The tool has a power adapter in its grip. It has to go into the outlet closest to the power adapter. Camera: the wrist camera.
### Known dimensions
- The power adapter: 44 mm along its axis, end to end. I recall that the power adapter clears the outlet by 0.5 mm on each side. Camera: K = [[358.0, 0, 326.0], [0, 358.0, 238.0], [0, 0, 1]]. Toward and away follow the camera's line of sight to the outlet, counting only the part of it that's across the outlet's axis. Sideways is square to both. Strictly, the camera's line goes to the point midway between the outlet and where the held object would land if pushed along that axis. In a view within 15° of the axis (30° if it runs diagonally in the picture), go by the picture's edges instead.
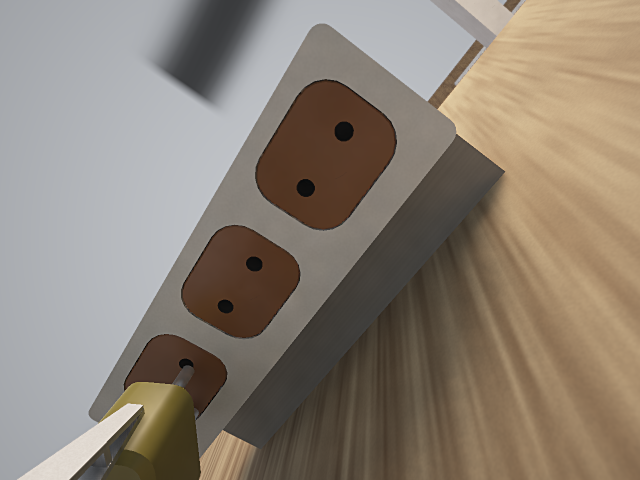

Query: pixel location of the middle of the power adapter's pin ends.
[191, 390]
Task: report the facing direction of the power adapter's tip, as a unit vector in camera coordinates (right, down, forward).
[0.08, -0.33, 0.94]
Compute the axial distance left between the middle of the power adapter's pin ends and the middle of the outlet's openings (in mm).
0.6
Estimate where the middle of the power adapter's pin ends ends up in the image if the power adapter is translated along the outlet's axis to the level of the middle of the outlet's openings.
[192, 389]
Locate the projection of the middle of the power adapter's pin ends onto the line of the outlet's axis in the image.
[174, 382]
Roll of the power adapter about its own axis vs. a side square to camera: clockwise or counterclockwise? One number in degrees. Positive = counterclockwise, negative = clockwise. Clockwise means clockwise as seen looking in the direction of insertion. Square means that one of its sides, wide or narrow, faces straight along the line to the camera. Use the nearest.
29
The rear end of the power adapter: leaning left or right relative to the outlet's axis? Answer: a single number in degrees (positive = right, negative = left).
-3
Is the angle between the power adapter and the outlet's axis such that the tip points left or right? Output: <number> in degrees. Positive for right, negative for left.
3
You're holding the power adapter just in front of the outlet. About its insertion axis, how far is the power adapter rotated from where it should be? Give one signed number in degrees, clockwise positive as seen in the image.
-32°
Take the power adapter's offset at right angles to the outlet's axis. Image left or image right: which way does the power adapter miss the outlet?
Image right
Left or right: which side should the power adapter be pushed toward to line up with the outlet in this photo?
left
